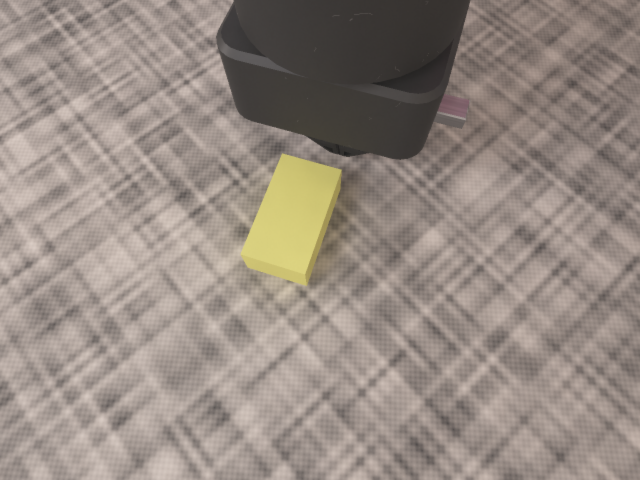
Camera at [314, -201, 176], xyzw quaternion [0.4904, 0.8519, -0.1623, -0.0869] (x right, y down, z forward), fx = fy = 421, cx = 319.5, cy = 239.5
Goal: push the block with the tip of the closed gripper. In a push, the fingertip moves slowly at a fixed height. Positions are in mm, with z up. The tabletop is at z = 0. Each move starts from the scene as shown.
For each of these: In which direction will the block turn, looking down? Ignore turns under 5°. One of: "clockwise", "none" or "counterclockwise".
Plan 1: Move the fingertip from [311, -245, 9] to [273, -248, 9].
none
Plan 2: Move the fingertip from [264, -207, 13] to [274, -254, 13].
clockwise
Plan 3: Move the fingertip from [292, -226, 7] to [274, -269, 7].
clockwise
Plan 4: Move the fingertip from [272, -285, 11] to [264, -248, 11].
counterclockwise
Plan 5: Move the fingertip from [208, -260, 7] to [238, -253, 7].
none
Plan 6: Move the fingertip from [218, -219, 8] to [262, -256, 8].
counterclockwise
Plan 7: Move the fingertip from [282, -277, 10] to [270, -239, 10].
counterclockwise
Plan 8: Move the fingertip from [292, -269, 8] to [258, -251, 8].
counterclockwise
